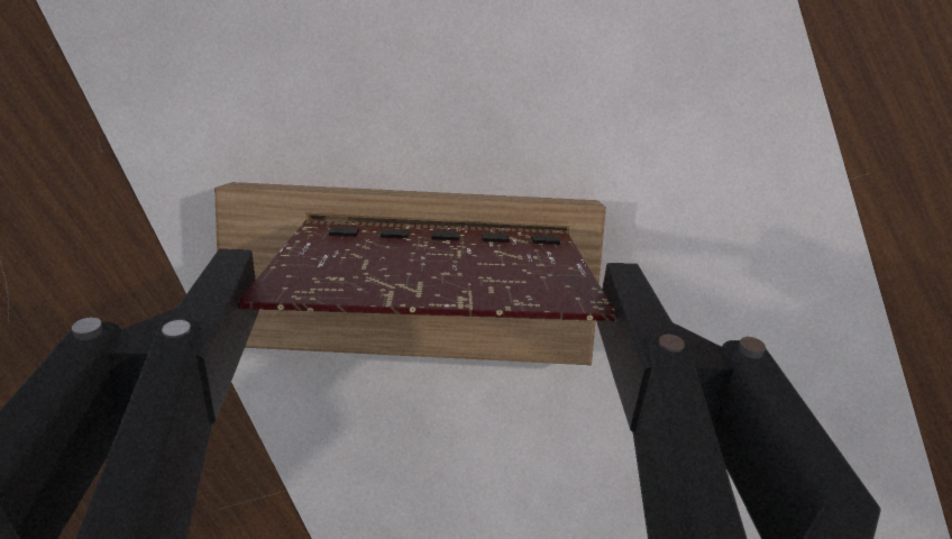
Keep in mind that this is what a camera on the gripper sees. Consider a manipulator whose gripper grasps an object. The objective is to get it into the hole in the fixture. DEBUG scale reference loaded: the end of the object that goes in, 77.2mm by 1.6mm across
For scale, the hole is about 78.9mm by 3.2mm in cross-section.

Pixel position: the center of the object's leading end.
(437, 227)
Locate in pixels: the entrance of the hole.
(437, 226)
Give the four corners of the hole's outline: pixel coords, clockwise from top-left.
(308, 215), (566, 228), (565, 238), (308, 225)
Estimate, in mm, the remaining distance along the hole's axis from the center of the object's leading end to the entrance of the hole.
Hard to tell from nearly end-on: roughly 0 to 11 mm. A side view would help.
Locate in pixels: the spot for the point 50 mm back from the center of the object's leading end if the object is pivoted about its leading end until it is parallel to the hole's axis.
(421, 265)
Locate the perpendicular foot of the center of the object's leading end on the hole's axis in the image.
(435, 229)
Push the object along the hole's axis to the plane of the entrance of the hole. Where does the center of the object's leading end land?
(438, 225)
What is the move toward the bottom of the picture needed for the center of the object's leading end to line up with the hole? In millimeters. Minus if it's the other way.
0.6
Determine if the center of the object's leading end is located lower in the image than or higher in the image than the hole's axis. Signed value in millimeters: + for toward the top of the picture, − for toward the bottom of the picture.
0.6
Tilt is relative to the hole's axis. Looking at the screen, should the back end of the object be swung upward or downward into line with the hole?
upward
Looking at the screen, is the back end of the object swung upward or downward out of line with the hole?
downward
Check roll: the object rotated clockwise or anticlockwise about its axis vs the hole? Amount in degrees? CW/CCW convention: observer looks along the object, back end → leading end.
0°
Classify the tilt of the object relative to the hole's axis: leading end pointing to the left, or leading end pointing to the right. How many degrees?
left, 3°
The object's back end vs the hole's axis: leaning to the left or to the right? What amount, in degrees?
right, 3°
